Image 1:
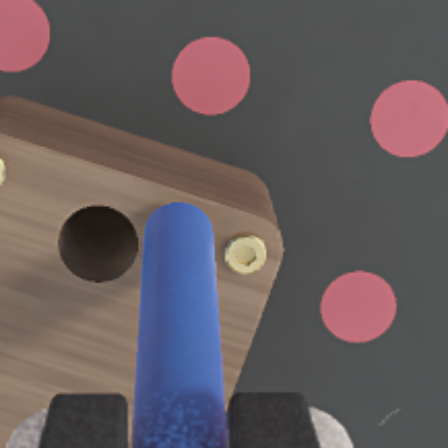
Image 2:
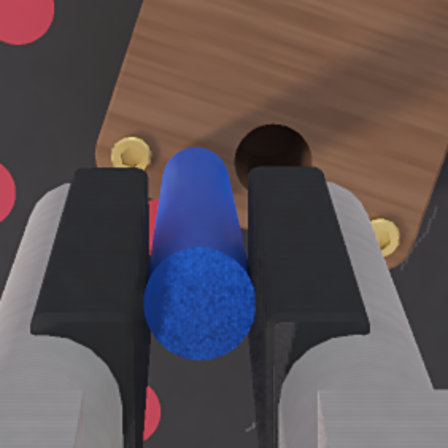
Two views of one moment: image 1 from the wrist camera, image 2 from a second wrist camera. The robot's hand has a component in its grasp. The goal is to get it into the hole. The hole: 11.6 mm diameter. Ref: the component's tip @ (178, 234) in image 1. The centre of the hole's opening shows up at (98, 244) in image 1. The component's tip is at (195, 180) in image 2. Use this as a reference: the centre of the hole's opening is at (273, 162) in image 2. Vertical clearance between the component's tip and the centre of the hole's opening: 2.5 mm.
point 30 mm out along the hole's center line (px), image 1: (83, 315)
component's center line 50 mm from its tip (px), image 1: (179, 420)
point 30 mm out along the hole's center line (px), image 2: (288, 221)
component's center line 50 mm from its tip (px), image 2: (197, 246)
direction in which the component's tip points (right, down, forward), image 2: [0.03, 0.02, 1.00]
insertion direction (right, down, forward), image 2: [0.03, -0.10, 0.99]
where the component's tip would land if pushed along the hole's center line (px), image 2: (195, 176)
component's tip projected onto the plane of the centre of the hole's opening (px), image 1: (178, 229)
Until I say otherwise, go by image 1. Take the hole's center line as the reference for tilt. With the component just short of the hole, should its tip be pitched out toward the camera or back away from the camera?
Back away from the camera
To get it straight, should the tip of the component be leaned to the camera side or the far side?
Lean it 7° to the far side.
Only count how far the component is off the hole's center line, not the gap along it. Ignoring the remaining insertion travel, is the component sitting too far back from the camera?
No.
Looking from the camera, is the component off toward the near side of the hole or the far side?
Near side
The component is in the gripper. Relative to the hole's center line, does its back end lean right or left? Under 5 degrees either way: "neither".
neither
